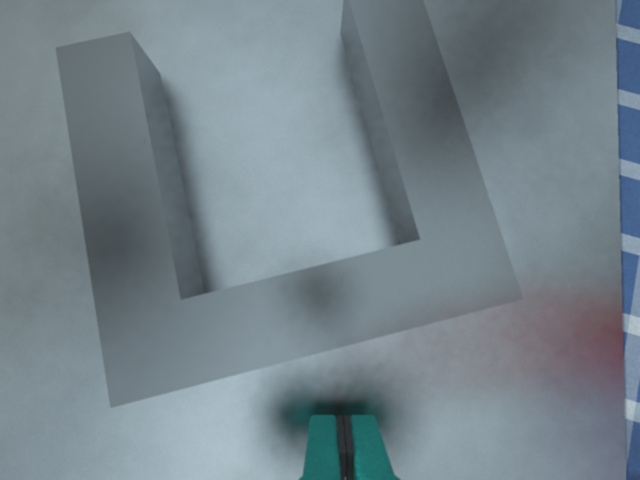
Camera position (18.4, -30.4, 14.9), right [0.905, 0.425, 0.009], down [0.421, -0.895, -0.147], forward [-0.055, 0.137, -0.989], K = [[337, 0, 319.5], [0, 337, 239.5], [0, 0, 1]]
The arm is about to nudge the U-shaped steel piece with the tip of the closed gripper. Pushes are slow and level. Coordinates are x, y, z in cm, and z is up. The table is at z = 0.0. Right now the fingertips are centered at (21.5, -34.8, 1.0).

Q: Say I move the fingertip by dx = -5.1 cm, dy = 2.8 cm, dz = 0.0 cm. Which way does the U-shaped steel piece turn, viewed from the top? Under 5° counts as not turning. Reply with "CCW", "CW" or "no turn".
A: CW

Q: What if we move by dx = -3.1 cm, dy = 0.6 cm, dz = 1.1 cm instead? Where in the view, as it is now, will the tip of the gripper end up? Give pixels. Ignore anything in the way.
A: (272, 387)

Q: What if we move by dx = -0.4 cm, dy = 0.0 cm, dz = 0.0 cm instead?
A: (334, 425)

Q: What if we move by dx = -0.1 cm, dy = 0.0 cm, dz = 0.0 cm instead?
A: (339, 427)
